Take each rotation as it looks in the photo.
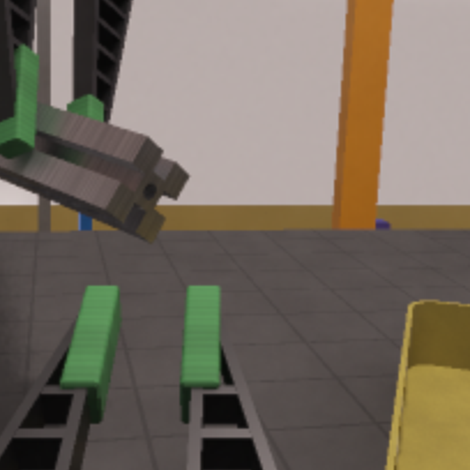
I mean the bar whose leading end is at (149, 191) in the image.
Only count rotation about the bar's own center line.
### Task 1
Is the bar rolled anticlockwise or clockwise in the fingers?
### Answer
clockwise
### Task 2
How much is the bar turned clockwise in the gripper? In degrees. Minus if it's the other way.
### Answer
5
